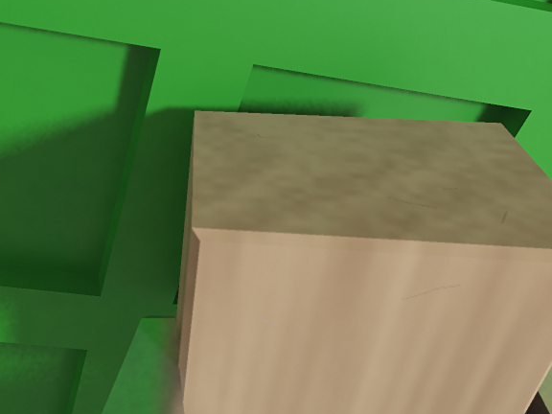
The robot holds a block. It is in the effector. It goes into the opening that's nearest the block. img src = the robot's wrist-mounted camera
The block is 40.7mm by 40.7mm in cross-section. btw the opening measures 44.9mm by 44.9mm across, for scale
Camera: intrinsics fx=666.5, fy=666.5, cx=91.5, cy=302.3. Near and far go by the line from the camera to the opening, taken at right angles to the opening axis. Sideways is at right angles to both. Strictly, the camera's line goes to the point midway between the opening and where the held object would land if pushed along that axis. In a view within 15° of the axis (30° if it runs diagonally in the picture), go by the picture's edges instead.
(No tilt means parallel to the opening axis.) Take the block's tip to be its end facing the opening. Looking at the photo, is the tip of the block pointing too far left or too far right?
It's pointing too far right.
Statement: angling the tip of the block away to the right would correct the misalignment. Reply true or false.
false
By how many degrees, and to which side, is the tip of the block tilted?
7° to the right
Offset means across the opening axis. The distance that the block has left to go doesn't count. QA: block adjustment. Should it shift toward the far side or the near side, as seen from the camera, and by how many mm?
Far side, 4.9 mm
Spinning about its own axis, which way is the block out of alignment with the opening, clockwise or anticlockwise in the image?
It's out anticlockwise.
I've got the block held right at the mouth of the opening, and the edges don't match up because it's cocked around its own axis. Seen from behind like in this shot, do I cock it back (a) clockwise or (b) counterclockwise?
a
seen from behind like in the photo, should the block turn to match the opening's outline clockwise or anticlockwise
clockwise
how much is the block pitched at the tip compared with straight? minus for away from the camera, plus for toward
-8°
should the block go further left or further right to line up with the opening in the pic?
further right
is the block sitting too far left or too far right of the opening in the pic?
too far left
